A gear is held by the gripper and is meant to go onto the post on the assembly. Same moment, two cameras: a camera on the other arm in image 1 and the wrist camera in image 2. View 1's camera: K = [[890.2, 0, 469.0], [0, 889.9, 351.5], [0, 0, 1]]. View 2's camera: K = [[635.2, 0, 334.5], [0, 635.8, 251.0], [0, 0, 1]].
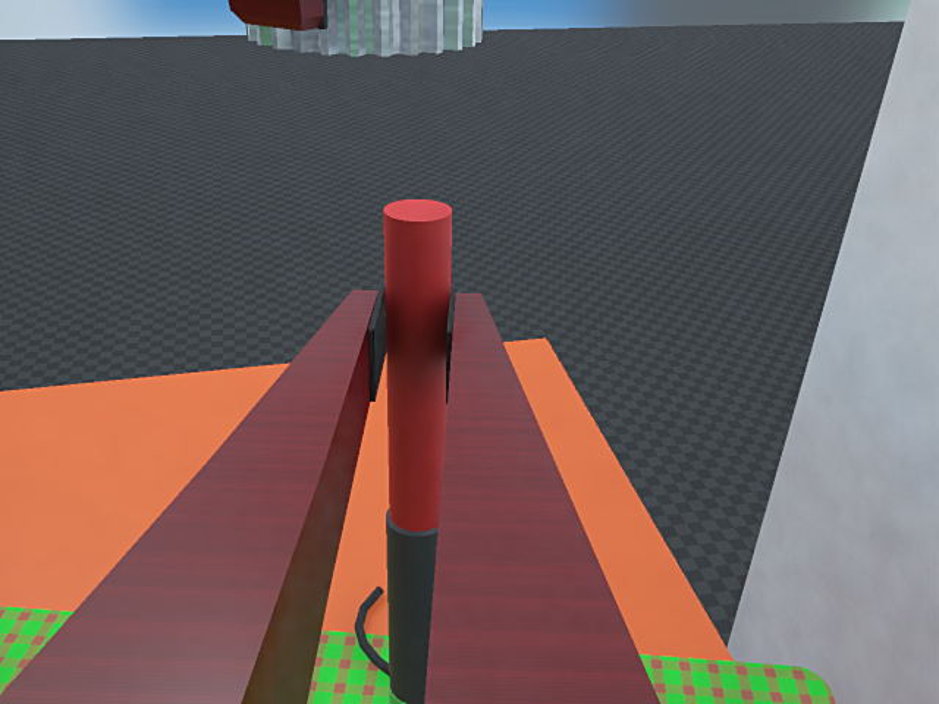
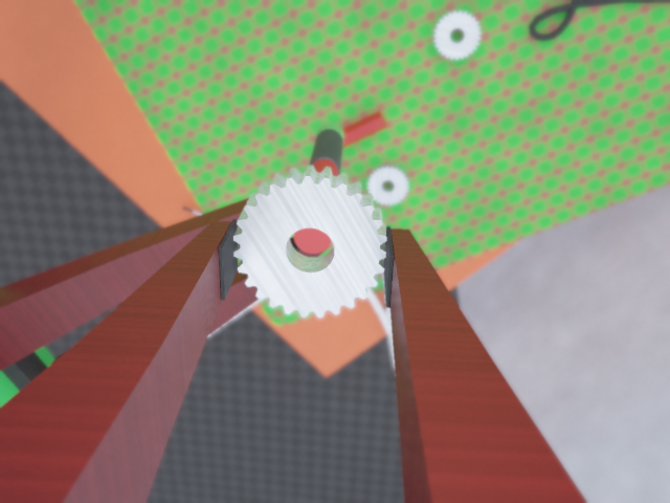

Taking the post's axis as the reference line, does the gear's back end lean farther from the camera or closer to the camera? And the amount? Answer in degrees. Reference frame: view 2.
0°
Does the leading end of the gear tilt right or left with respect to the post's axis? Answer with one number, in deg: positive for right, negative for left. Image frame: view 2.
0
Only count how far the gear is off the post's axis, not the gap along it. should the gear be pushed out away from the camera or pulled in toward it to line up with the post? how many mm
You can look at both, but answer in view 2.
pushed out away from the camera, 11 mm
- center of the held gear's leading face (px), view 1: [366, 36]
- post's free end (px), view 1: [417, 209]
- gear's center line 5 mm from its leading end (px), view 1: [365, 1]
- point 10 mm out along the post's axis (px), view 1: [417, 148]
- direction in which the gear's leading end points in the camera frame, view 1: [-0.03, 0.88, 0.47]
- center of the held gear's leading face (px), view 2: [312, 236]
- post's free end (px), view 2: [312, 236]
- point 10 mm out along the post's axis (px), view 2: [310, 250]
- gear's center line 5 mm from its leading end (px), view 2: [311, 244]
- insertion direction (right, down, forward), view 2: [0.04, -0.41, 0.91]
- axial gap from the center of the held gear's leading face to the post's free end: 26 mm
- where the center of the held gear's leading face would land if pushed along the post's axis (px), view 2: [318, 201]
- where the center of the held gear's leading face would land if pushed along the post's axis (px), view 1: [370, 195]
